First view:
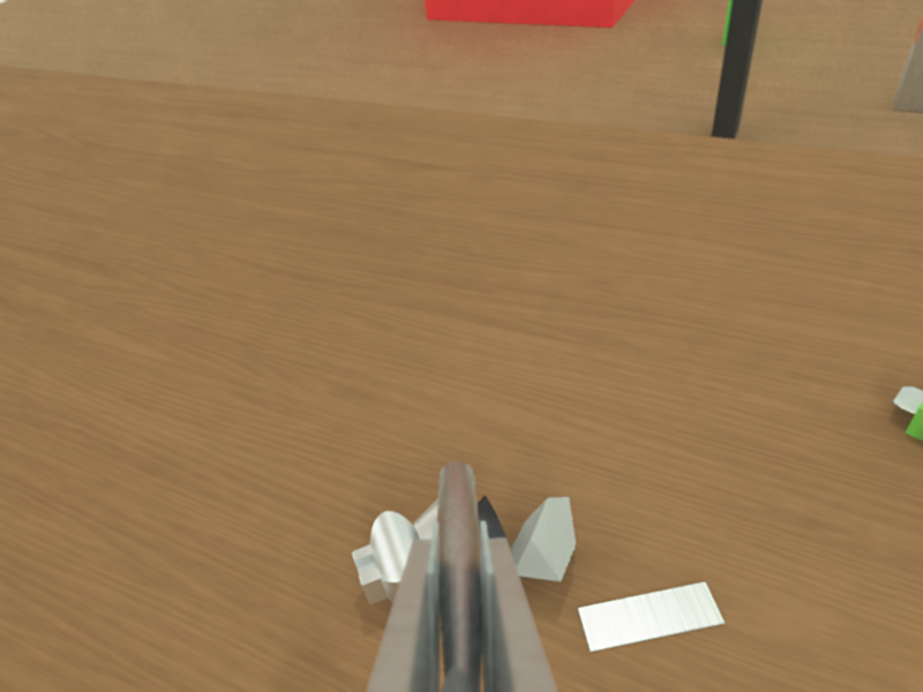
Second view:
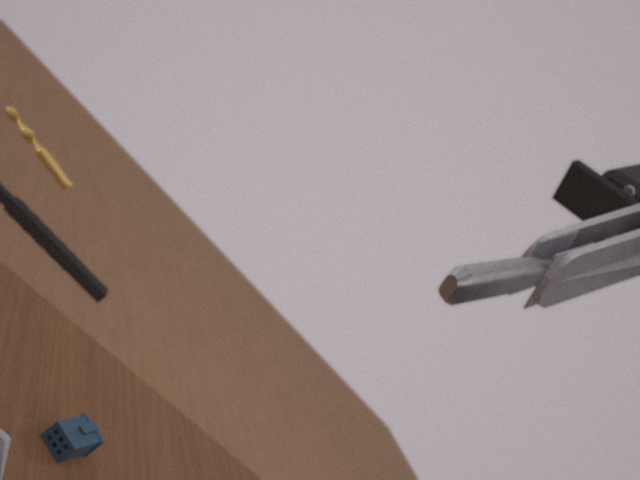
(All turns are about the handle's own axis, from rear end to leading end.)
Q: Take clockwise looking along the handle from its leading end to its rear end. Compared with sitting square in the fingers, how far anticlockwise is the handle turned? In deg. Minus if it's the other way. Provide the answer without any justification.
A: -5
